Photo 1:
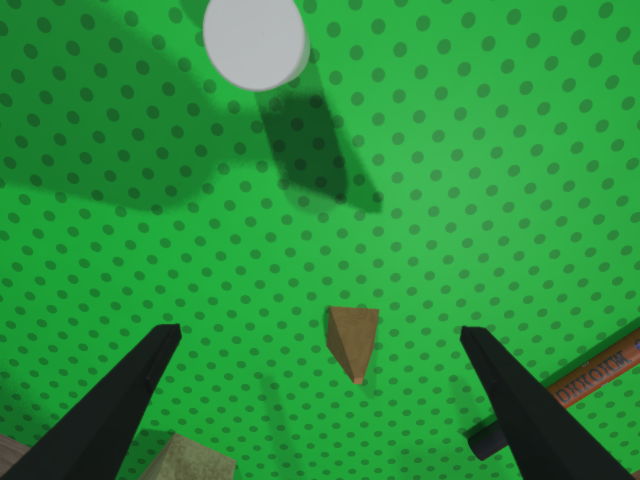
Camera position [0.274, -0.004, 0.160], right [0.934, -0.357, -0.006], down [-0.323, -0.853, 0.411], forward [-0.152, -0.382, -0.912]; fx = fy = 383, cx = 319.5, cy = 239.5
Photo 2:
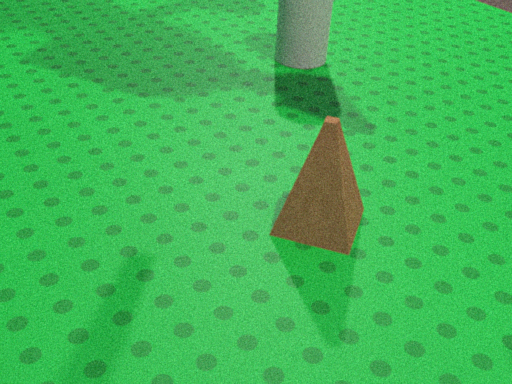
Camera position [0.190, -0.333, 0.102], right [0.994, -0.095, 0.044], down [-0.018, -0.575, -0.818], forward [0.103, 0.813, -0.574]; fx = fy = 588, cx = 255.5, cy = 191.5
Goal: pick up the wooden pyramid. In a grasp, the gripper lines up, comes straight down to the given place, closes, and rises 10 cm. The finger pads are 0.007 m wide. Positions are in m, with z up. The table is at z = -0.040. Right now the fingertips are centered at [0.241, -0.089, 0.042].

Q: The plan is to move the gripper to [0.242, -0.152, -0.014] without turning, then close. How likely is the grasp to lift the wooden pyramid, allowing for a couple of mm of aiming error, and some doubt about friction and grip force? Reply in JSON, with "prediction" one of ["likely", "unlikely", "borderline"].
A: {"prediction": "likely"}

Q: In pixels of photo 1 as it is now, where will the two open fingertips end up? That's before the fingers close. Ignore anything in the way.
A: [268, 352] and [453, 354]
